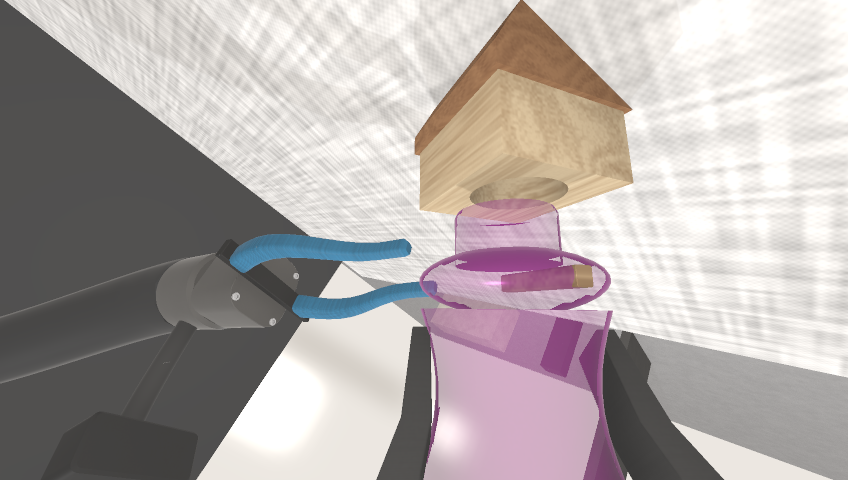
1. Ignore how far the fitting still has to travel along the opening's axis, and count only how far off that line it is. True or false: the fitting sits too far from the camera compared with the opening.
False
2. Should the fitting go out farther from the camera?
Yes
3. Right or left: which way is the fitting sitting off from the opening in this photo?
left
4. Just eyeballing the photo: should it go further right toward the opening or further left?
It should go further right.
